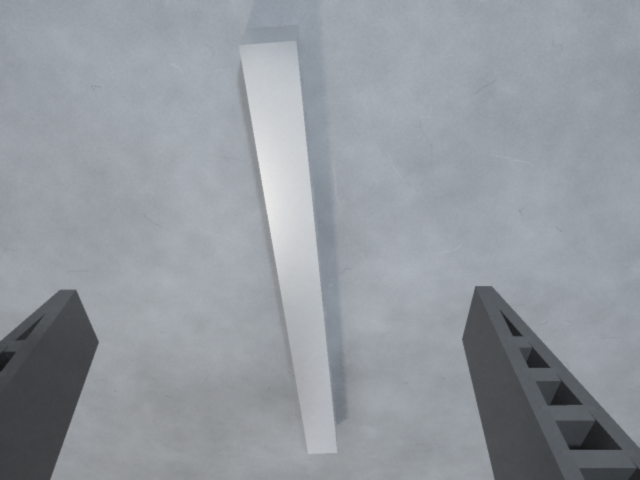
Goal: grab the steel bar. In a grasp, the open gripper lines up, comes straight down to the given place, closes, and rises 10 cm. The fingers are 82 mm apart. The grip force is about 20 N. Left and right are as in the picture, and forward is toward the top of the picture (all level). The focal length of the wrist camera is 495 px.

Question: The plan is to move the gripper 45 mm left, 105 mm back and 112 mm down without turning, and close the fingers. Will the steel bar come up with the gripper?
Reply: No.

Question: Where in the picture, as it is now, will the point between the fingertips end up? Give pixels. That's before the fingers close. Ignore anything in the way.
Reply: [216, 296]

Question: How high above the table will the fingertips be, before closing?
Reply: 5 mm

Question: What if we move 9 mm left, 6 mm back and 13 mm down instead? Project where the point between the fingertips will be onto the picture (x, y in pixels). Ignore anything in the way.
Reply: [244, 293]

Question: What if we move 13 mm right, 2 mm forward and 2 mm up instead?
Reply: [340, 315]

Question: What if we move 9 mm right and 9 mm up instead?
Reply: [320, 348]
